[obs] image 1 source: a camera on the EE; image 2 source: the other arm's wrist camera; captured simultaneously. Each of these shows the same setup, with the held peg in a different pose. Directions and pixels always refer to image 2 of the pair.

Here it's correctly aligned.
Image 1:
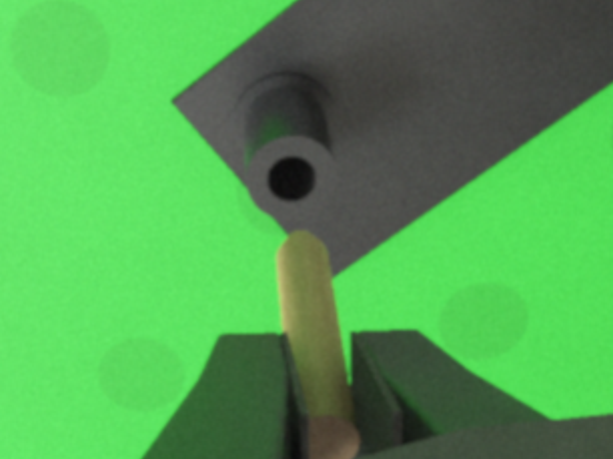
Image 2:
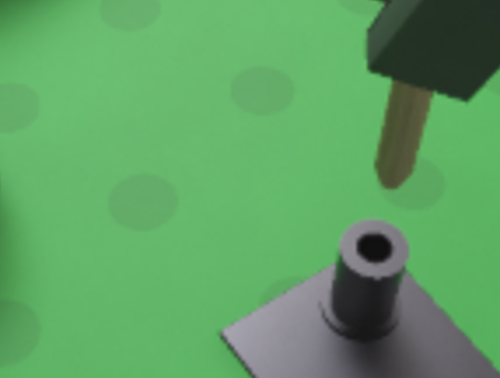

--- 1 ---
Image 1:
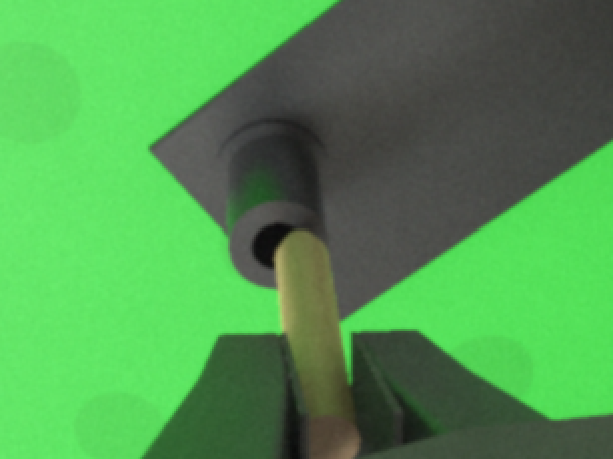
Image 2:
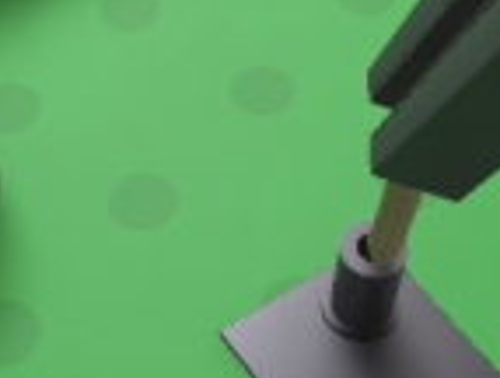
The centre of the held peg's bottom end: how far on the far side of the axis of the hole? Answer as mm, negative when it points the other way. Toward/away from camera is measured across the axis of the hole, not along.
-2.8
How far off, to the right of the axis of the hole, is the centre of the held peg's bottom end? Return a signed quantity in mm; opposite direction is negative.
+1.8
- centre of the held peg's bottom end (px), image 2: (381, 256)
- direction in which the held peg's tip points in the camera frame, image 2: [-0.06, 0.53, 0.84]

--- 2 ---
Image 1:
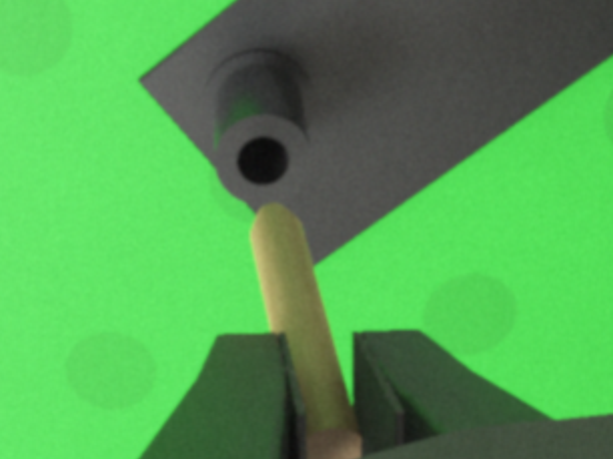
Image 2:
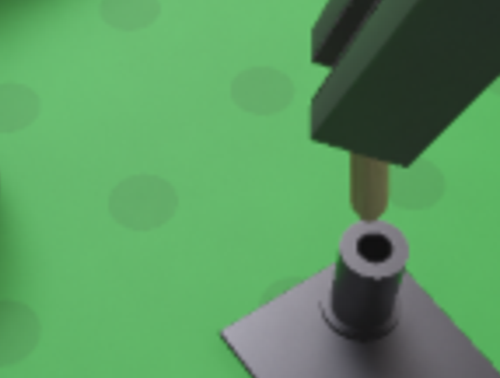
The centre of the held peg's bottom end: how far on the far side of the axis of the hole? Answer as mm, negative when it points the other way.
-1.4
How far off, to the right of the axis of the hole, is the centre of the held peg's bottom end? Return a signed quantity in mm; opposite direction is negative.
-2.6
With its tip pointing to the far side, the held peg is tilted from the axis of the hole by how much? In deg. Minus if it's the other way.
+7
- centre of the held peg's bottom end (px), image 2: (369, 213)
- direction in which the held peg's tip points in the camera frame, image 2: [0.12, 0.46, 0.88]

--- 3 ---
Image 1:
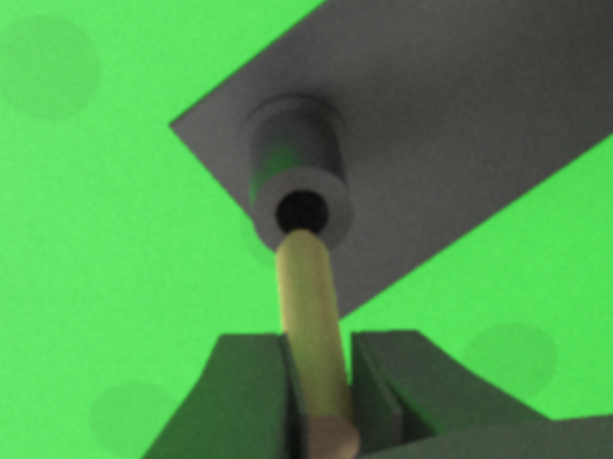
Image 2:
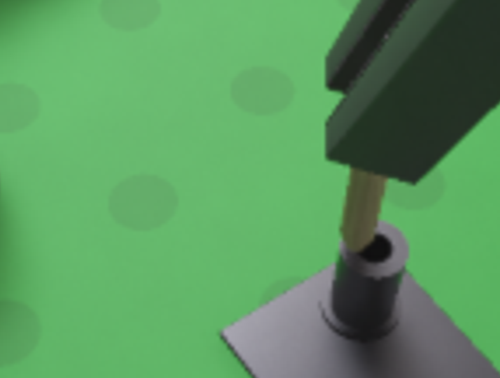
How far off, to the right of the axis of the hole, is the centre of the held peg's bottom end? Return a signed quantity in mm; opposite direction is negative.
-4.3
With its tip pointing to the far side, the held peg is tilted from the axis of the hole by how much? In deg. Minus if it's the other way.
0
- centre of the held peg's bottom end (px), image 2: (355, 242)
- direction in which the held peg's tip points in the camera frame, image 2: [-0.01, 0.54, 0.84]

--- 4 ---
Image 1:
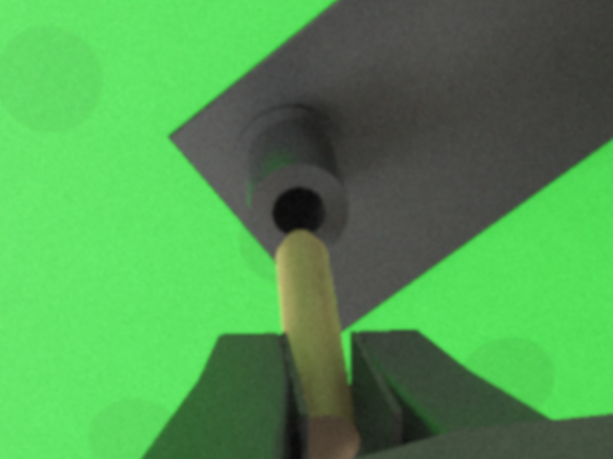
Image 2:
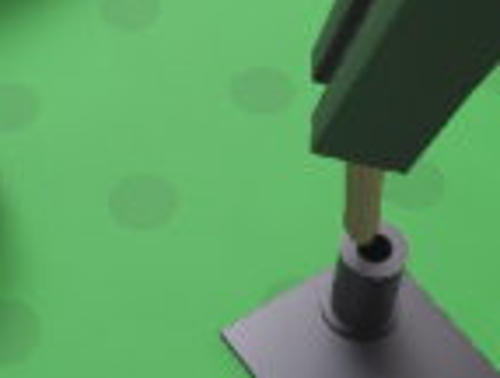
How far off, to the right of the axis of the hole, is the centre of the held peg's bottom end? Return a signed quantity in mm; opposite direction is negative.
-3.4
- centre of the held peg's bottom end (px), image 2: (360, 236)
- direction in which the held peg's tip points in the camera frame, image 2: [0.07, 0.54, 0.84]
